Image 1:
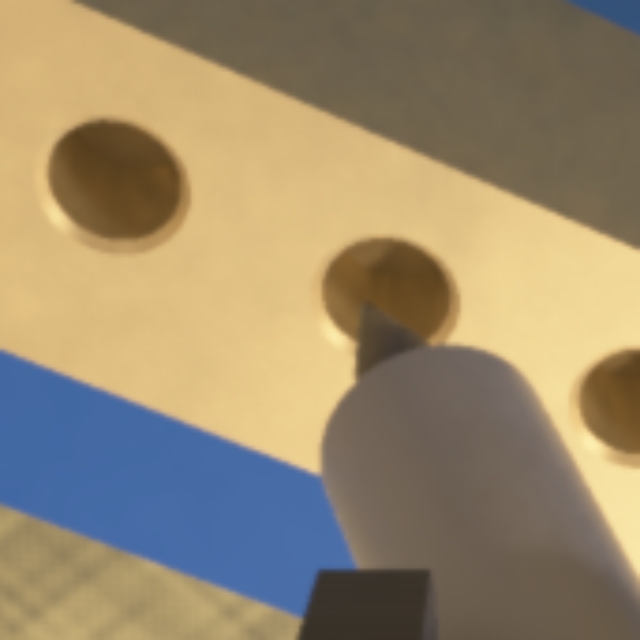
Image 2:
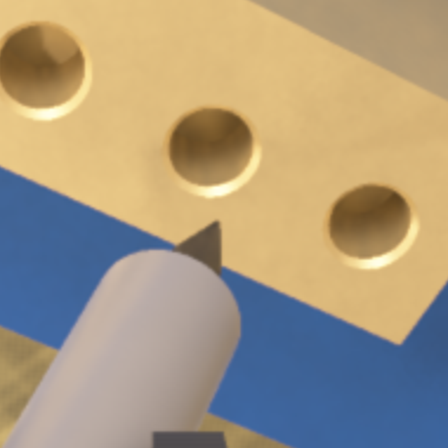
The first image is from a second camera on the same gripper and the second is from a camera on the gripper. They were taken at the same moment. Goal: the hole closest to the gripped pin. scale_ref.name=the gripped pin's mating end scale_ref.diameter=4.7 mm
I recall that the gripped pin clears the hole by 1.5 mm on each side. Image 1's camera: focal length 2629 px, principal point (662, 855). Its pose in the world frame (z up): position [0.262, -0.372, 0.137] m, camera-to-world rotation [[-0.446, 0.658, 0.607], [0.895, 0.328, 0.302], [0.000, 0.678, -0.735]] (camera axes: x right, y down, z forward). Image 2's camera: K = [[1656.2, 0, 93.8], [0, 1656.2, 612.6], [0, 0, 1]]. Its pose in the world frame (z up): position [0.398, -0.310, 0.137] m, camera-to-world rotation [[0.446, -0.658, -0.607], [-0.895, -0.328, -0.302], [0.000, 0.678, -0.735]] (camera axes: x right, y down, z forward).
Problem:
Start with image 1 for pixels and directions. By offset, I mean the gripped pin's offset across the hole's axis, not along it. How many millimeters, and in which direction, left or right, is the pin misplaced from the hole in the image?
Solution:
1.0 mm, left
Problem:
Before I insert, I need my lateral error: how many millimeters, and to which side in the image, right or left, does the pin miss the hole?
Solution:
1.0 mm, left
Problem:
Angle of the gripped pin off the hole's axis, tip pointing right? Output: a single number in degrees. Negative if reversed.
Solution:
-18
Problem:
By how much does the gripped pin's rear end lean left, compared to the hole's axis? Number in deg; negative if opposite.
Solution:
-18
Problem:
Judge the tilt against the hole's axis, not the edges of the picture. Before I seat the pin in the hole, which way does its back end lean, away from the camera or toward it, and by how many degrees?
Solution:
Toward the camera, by 5 degrees.
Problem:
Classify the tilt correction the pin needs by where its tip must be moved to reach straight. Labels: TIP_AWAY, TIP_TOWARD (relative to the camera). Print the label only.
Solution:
TIP_TOWARD
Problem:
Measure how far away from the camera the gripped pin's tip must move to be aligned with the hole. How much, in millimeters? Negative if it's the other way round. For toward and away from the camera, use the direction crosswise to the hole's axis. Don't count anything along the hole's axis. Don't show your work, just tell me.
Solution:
3.3
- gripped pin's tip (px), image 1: (366, 307)
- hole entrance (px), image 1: (385, 300)
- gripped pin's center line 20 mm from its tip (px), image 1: (458, 497)
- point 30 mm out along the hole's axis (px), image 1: (339, 610)
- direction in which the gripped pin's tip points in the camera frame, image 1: [-0.31, -0.63, 0.71]
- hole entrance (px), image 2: (211, 151)
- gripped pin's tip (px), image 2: (217, 224)
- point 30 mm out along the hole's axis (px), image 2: (232, 339)
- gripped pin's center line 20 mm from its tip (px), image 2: (150, 349)
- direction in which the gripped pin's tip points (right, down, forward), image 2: [0.31, -0.66, 0.69]
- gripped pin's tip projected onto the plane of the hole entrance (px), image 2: (213, 187)
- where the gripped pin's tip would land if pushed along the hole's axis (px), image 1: (375, 248)
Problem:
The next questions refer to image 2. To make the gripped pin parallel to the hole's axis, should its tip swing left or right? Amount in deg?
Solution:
left, 18°
